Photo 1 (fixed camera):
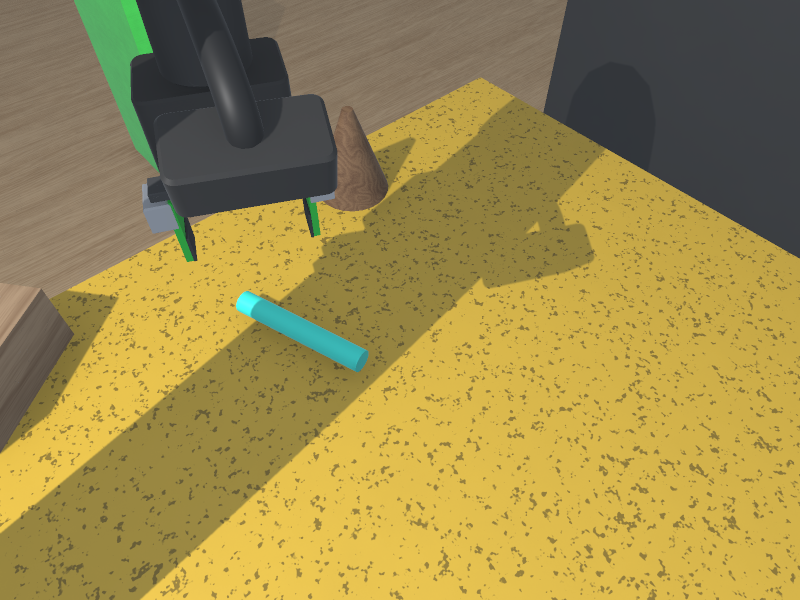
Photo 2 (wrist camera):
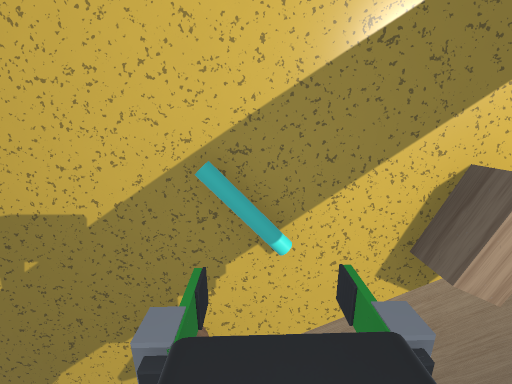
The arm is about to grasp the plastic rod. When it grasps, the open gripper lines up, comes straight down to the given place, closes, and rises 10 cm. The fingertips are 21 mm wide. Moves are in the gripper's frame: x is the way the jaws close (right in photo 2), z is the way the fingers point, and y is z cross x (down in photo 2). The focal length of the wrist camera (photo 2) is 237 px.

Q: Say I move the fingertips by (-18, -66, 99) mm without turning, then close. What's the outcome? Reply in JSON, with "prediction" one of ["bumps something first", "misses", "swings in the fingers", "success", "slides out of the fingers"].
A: {"prediction": "misses"}
